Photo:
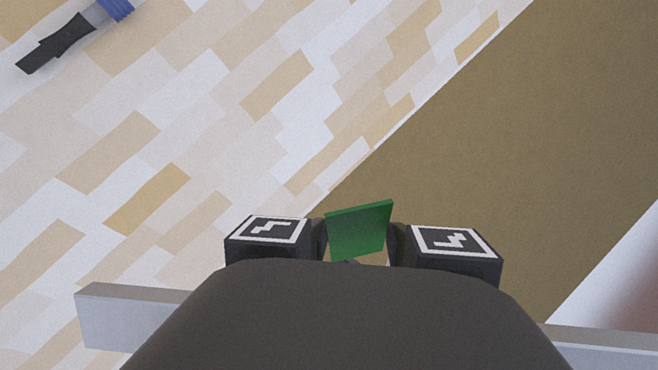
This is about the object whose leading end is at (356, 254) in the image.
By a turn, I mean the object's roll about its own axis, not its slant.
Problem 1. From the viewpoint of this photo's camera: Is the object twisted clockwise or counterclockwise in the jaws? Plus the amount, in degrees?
Counterclockwise, 18°

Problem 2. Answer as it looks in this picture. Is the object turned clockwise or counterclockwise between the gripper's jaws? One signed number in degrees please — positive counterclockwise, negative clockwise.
18

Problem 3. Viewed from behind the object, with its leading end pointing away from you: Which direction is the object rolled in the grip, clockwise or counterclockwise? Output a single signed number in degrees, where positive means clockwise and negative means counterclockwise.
-18
